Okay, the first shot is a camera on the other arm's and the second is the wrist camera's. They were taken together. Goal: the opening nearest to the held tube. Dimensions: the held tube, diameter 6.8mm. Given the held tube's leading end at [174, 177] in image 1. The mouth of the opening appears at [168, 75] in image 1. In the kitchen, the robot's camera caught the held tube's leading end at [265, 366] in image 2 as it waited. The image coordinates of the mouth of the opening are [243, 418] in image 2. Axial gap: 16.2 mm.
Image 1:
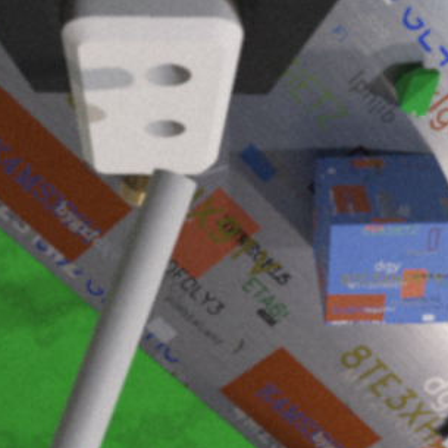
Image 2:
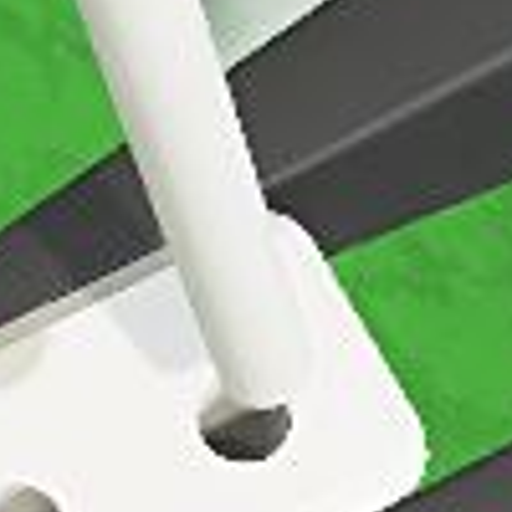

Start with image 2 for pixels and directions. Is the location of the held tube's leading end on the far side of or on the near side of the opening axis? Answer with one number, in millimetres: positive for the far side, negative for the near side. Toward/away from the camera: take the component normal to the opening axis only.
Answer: -1.3

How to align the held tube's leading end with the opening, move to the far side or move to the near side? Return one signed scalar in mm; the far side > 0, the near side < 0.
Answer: 1.3

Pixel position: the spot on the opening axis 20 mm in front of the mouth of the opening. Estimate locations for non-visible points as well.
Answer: [271, 331]

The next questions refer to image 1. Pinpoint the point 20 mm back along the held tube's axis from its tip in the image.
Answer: [127, 303]

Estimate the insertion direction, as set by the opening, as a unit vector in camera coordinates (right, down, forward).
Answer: [0.02, -0.98, 0.22]

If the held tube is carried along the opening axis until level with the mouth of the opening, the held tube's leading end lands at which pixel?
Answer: [175, 77]

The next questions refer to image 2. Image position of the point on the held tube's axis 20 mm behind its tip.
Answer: [209, 206]

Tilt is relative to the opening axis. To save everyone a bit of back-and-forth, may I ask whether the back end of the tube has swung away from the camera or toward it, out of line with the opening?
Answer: Away

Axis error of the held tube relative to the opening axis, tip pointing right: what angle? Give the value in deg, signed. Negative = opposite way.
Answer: 19

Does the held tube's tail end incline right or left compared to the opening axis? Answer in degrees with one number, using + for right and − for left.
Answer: -19

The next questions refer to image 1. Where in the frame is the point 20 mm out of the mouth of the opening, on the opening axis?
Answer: [166, 200]

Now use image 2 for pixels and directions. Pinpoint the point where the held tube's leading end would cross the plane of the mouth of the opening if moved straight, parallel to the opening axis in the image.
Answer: [243, 434]

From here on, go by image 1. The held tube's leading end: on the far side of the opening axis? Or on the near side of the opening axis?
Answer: Far side

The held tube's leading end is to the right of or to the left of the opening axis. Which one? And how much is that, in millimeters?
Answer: 1.1 mm right

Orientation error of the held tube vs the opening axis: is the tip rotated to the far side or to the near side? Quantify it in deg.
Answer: 8° to the near side
